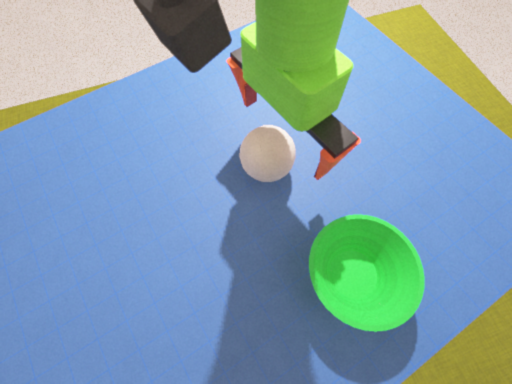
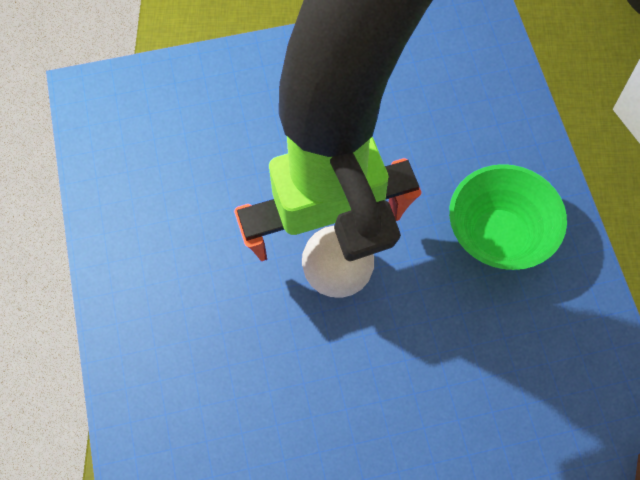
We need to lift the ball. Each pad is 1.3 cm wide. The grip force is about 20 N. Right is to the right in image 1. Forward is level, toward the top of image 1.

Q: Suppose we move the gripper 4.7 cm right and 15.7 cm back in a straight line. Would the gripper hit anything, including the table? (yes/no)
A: yes
